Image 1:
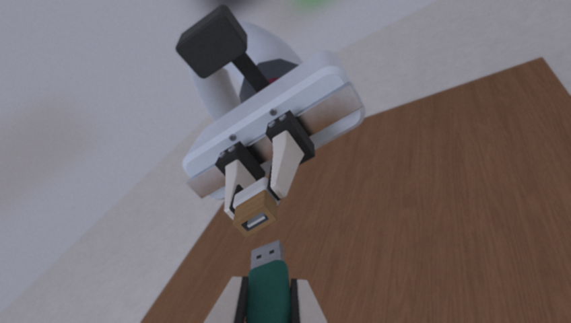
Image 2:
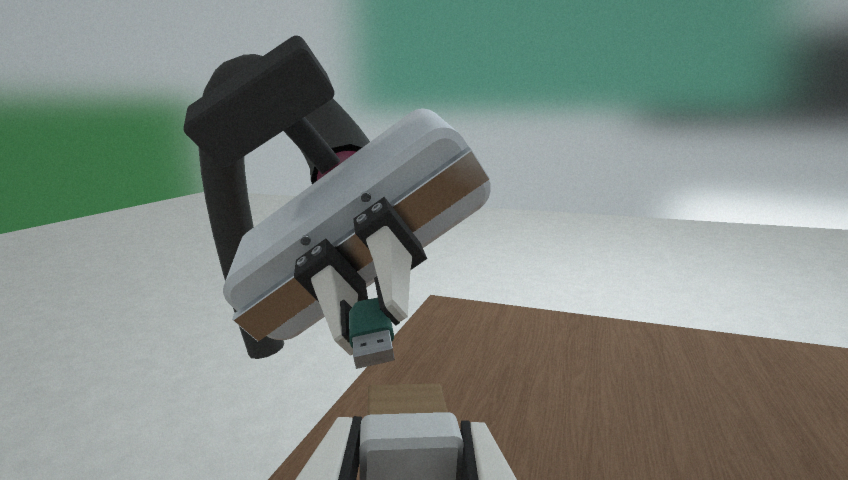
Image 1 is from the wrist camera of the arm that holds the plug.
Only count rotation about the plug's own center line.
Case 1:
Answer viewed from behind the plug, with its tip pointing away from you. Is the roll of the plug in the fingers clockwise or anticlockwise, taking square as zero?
anticlockwise
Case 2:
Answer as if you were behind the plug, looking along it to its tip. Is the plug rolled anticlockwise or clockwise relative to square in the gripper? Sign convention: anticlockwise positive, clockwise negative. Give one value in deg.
26
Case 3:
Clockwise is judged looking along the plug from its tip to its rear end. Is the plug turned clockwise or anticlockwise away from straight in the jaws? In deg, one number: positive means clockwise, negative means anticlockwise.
26
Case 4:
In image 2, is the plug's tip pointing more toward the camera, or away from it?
toward
